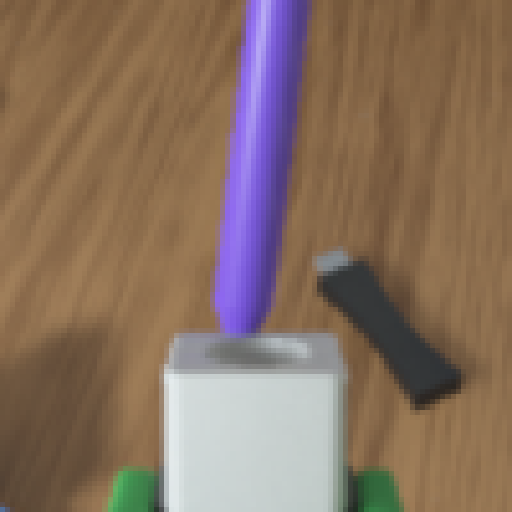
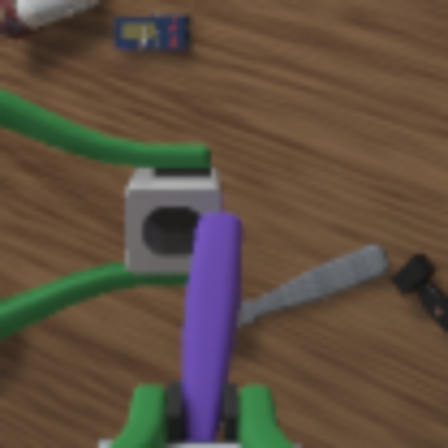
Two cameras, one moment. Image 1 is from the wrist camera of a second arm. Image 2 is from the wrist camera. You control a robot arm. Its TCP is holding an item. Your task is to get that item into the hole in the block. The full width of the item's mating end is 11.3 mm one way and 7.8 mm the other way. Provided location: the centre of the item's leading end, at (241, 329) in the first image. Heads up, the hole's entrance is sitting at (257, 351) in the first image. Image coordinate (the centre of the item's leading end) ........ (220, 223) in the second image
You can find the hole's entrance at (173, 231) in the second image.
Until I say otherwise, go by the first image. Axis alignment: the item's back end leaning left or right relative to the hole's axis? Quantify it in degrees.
right, 7°
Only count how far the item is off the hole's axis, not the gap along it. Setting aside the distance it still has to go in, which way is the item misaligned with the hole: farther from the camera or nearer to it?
Farther
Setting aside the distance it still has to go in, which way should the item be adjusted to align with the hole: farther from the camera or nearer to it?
Nearer
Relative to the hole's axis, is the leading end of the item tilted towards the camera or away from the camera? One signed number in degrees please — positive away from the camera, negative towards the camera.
+2
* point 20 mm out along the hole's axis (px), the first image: (257, 194)
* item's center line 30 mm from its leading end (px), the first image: (267, 109)
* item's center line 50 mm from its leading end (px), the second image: (213, 293)
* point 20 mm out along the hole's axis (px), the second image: (171, 247)
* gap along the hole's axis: 0.5 mm
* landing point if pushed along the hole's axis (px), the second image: (220, 223)
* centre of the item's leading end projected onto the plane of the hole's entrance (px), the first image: (241, 332)
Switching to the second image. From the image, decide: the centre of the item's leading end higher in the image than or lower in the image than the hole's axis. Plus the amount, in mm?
higher, 2.1 mm
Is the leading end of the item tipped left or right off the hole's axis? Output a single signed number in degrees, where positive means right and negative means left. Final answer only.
+2
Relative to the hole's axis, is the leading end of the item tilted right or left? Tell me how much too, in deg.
right, 2°
